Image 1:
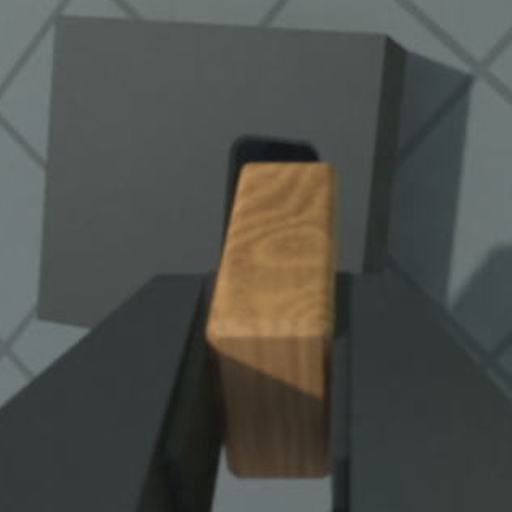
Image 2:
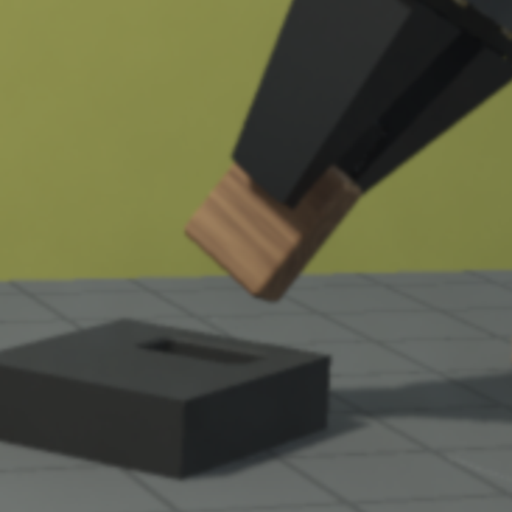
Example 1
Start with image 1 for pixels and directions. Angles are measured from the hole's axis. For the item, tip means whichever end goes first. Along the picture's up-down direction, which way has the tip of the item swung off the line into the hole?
Upward
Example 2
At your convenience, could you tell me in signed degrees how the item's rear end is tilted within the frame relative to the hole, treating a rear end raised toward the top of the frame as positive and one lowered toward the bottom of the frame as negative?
-34°
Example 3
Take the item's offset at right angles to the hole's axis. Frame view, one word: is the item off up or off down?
down
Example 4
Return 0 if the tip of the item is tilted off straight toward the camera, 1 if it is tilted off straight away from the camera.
1
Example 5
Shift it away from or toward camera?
Away
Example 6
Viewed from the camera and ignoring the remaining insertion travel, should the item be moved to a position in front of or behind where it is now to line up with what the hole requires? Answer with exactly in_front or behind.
behind
